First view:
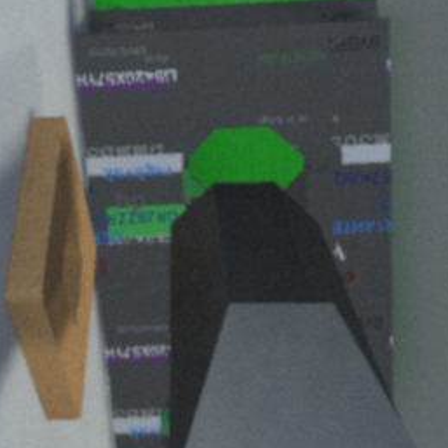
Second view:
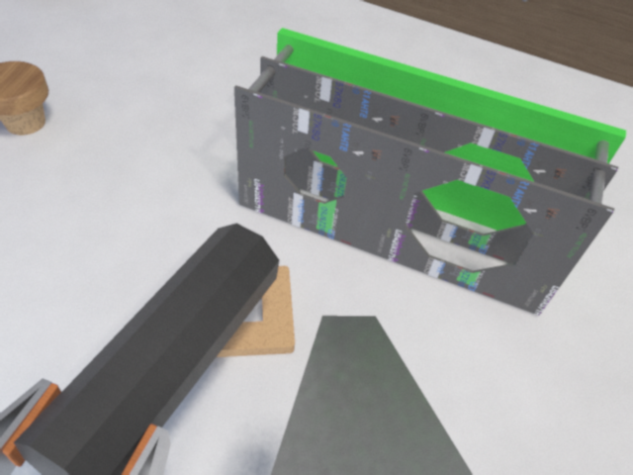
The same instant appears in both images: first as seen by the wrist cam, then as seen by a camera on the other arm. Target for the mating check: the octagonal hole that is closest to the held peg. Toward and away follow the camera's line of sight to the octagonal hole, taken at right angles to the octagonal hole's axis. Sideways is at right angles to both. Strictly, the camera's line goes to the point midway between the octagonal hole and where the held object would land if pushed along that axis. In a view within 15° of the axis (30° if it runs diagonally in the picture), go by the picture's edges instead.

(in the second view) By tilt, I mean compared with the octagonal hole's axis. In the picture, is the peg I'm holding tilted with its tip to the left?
No
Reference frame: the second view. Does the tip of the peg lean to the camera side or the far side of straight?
It leans to the far side, by 2°.
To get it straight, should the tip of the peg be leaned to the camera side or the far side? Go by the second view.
Lean it 2° to the camera side.
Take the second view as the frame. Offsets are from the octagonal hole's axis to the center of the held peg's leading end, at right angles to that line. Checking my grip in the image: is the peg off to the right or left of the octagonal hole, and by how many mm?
Left, 7.0 mm
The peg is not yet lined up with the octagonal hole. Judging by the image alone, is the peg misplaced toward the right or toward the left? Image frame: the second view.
Toward the left
